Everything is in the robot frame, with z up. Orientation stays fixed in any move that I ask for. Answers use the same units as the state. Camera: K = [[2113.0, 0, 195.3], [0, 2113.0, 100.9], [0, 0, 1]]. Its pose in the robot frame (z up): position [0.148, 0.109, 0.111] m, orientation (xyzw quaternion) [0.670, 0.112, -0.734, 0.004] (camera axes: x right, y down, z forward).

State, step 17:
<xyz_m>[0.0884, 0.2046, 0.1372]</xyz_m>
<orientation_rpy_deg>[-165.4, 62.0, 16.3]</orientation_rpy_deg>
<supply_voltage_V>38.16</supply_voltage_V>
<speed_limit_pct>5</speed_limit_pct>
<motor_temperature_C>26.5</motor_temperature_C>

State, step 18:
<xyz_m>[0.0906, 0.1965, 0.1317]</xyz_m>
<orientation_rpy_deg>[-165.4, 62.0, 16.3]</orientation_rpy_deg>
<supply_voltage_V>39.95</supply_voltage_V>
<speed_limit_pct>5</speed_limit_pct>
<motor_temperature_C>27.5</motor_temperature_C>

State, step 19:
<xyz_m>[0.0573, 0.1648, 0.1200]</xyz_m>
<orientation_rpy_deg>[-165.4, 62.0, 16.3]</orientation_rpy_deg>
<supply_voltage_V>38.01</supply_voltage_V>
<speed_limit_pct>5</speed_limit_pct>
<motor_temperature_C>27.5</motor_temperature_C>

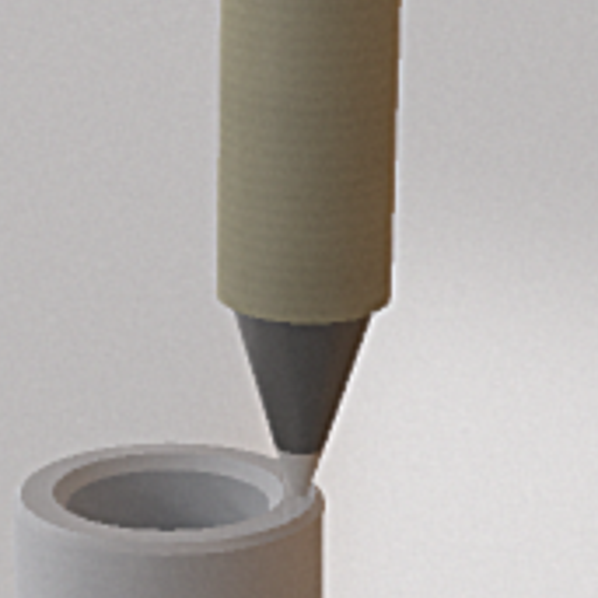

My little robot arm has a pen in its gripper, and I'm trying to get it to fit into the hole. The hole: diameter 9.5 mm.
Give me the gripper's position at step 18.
[0.0906, 0.1965, 0.1317]
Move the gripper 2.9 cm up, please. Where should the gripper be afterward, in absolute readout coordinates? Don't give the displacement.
[0.0573, 0.1648, 0.1490]
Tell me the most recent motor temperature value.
27.5 C
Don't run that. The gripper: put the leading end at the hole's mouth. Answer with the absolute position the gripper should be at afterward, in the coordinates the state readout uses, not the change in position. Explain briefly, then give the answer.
Now at [0.0573, 0.1648, 0.1200]
Move by [-0.0004, -0.0011, 0.0060]
x: 0.0573 - 0.0004 = 0.0569
y: 0.1648 - 0.0011 = 0.1637
z: 0.1200 + 0.0060 = 0.1260
Final answer: [0.0569, 0.1637, 0.1260]
